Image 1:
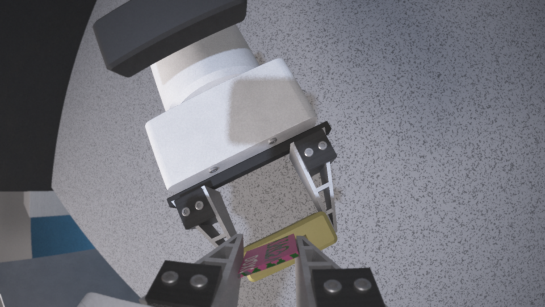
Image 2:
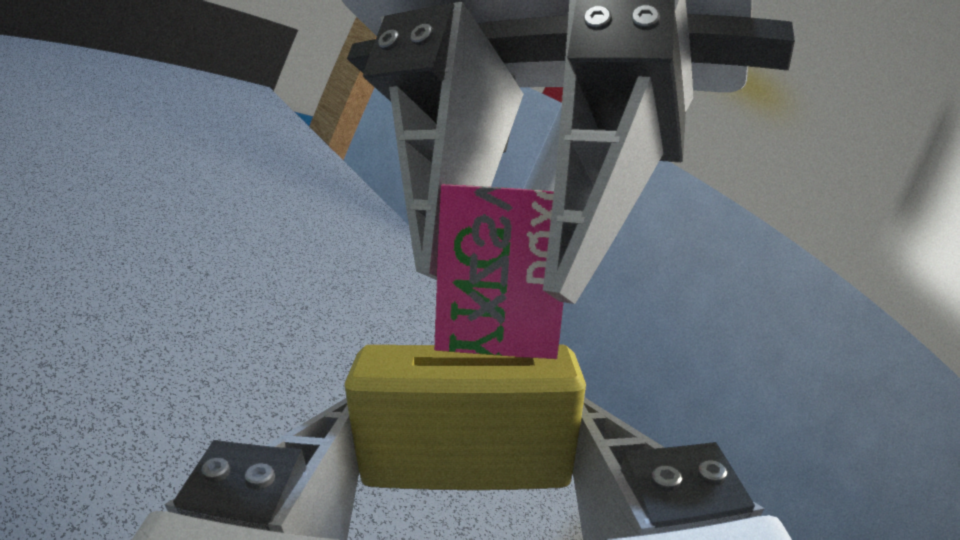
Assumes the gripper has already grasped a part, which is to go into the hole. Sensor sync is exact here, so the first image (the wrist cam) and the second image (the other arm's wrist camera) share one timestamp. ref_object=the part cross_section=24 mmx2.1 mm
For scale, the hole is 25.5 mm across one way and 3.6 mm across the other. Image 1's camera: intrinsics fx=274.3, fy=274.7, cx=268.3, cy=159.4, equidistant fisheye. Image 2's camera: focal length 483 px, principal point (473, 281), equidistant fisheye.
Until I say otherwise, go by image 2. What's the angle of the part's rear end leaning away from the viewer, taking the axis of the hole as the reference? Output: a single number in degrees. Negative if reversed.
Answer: +8
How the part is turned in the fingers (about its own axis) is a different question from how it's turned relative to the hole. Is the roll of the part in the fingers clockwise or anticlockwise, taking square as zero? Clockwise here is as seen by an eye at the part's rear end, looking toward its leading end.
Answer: anticlockwise
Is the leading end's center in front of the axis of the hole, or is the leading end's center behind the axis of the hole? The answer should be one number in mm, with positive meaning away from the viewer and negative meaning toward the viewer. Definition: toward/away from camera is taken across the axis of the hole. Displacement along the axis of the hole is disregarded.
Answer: -5.0
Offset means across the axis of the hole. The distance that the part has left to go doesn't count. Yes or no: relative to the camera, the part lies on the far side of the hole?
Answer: No
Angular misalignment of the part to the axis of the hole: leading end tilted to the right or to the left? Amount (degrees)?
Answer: left, 3 degrees
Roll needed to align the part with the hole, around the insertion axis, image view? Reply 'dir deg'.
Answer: ccw 4
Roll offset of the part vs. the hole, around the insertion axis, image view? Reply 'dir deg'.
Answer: cw 4
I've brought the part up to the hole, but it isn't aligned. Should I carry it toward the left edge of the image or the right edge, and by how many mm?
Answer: The left edge, 4.5 mm
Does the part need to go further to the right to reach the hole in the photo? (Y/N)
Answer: N
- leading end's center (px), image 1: (270, 244)
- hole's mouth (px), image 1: (283, 249)
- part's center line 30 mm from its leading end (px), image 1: (267, 264)
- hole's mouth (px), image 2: (473, 361)
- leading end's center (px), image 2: (495, 353)
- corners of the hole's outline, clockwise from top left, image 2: (413, 357), (533, 357), (535, 365), (411, 365)
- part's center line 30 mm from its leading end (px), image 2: (506, 198)
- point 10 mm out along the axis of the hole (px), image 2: (473, 318)
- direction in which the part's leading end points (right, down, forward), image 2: [-0.06, 0.97, 0.22]
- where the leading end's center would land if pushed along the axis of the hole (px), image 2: (495, 374)
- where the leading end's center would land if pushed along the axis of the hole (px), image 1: (271, 243)
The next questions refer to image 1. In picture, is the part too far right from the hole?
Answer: No
